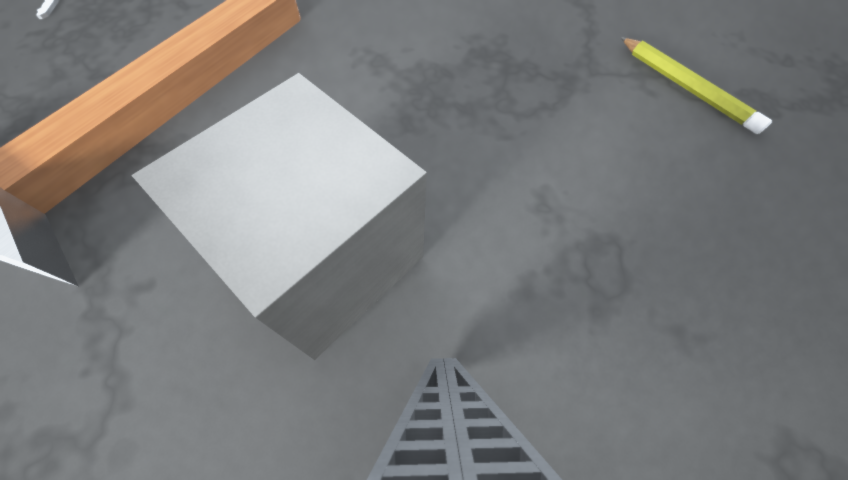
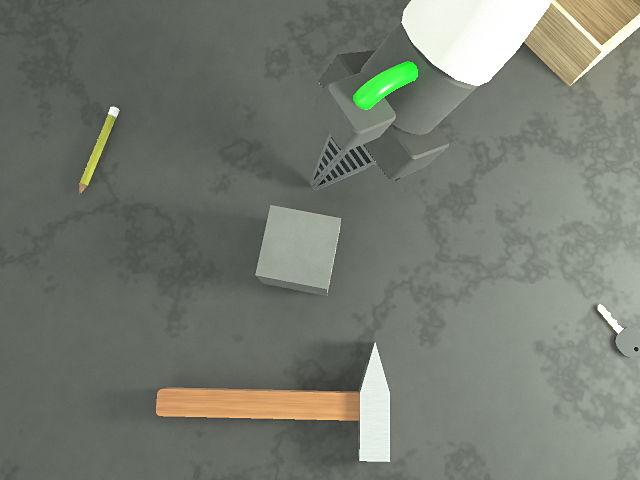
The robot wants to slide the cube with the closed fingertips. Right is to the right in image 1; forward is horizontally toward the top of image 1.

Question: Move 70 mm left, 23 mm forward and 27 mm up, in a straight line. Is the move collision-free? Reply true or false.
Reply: false

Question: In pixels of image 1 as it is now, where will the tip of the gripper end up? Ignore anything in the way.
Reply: [225, 282]
